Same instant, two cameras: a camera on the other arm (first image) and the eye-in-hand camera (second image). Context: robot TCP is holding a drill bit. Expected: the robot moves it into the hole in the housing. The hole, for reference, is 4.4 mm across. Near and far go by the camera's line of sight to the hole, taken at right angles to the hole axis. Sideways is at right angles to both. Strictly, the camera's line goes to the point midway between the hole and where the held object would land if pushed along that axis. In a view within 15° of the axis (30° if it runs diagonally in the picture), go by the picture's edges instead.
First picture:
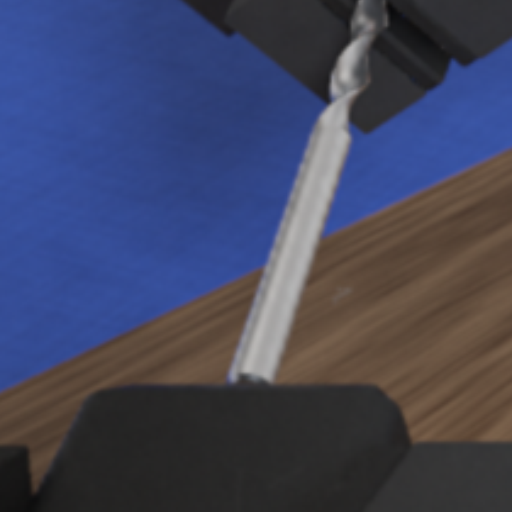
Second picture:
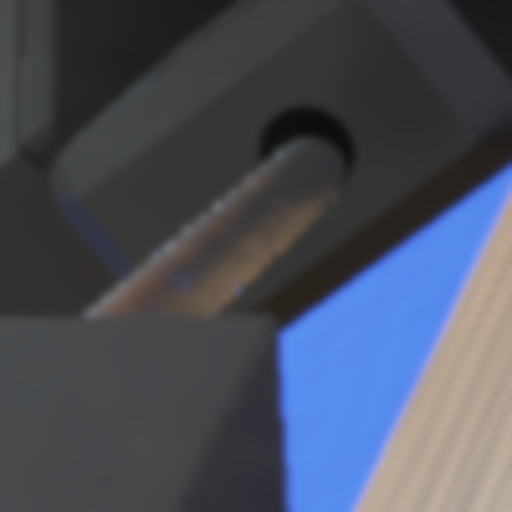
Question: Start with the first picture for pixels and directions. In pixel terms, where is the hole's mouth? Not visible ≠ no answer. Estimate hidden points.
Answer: x=247, y=426
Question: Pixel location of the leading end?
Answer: x=248, y=390
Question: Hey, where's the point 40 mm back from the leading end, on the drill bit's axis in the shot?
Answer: x=369, y=23
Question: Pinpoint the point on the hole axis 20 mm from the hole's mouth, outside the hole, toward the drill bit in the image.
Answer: x=332, y=219
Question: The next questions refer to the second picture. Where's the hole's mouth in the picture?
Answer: x=306, y=152
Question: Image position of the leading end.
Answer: x=312, y=171
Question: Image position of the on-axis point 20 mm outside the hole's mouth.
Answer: x=151, y=331
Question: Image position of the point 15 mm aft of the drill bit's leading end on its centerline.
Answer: x=193, y=278
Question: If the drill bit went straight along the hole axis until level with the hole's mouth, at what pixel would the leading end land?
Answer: x=335, y=145
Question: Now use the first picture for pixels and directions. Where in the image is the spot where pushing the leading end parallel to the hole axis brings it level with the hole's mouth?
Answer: x=231, y=430
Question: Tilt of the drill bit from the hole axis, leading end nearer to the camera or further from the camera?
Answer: Further
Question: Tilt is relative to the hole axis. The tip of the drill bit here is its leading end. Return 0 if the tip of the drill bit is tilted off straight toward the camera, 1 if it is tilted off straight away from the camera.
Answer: 1
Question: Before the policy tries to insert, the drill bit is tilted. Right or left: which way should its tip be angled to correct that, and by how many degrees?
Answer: Left, 3.8 degrees
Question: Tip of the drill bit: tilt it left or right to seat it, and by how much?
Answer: Left by 3.8°
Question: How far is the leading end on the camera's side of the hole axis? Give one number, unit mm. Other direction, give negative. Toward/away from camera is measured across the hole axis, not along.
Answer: -1
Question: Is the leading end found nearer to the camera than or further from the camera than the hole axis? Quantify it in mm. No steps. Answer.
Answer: Further, 1 mm
